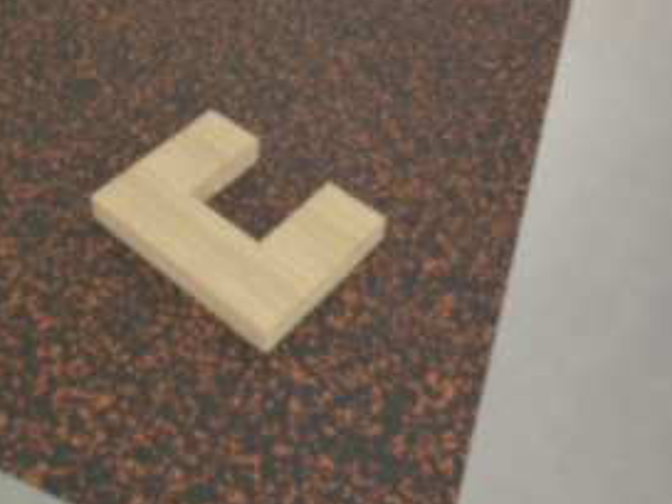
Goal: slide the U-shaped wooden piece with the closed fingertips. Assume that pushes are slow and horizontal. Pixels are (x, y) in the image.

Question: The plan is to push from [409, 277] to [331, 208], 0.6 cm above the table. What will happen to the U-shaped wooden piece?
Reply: It slides, and turns counterclockwise by about 20° (seen from above).
